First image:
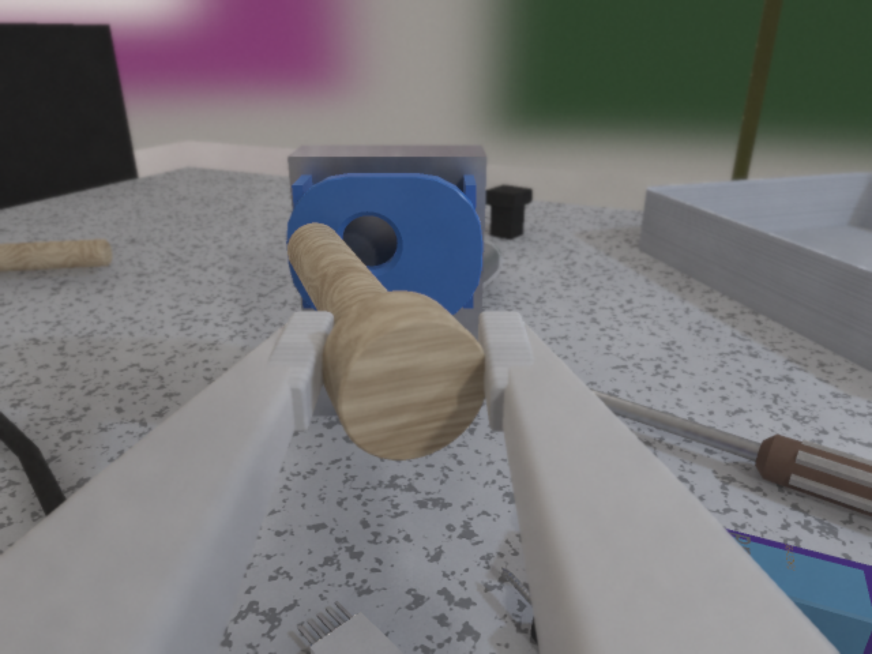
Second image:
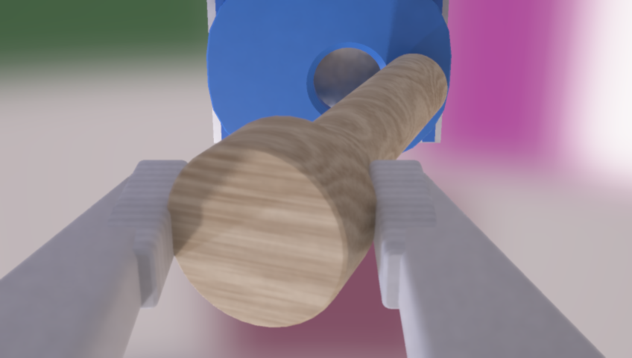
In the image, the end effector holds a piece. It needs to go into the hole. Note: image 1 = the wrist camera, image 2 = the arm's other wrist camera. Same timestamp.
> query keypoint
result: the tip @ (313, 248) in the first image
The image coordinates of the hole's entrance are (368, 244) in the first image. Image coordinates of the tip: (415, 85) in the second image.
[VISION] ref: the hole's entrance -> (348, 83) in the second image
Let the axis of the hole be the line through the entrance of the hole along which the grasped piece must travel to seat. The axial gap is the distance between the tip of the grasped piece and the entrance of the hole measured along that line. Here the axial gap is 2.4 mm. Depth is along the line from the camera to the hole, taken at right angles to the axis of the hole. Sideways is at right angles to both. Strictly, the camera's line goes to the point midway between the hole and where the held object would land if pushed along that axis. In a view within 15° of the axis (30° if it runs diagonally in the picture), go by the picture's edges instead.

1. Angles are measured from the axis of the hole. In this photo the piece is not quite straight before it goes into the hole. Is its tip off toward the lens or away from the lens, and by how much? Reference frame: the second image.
Away from the lens, 7°
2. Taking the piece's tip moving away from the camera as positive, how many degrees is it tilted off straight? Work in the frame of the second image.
7°
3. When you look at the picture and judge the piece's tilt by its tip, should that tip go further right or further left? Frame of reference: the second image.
The tip should go further left.
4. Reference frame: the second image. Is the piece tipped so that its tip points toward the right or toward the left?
Its tip points toward the right.
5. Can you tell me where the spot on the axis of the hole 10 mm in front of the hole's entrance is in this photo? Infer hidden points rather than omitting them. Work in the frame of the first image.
(365, 255)
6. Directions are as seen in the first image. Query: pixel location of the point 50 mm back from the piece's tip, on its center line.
(360, 313)
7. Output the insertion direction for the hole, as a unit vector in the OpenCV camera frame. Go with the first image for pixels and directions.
[0.00, -0.41, 0.91]
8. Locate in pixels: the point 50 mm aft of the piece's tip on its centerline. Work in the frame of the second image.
(342, 154)
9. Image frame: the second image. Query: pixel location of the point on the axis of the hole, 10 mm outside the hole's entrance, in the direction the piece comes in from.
(349, 95)
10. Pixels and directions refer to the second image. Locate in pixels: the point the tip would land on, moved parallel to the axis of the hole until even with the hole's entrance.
(414, 82)
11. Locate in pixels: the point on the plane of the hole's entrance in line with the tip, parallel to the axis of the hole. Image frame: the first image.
(315, 245)
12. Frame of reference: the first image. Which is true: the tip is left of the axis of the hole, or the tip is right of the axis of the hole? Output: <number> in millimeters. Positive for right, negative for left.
-13.6
